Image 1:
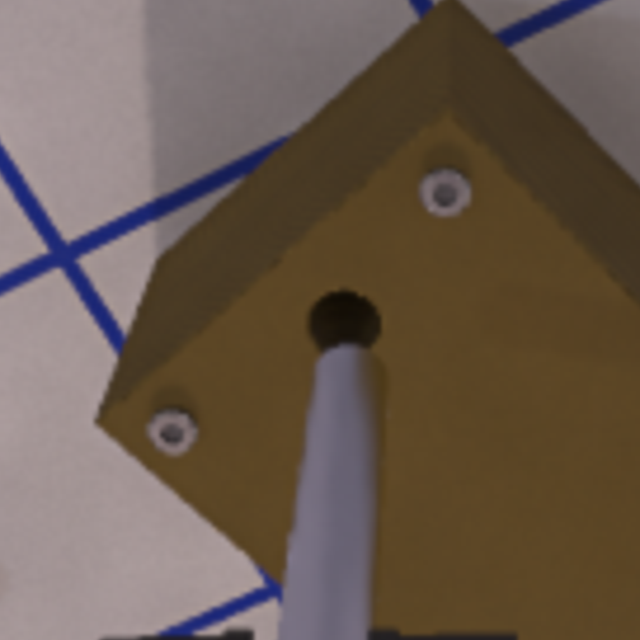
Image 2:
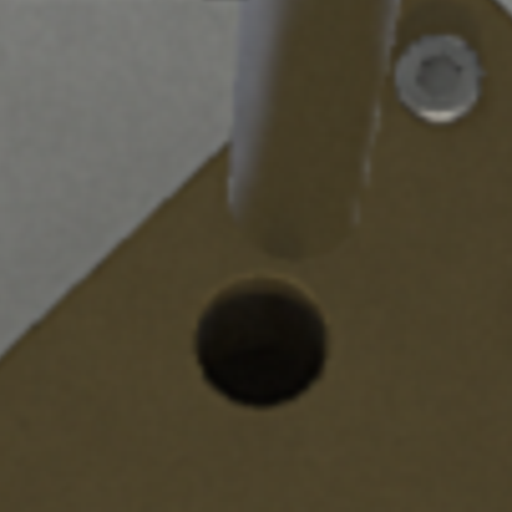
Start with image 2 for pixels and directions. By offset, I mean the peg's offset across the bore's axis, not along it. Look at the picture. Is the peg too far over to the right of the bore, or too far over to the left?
right

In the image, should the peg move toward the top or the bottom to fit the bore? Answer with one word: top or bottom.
bottom
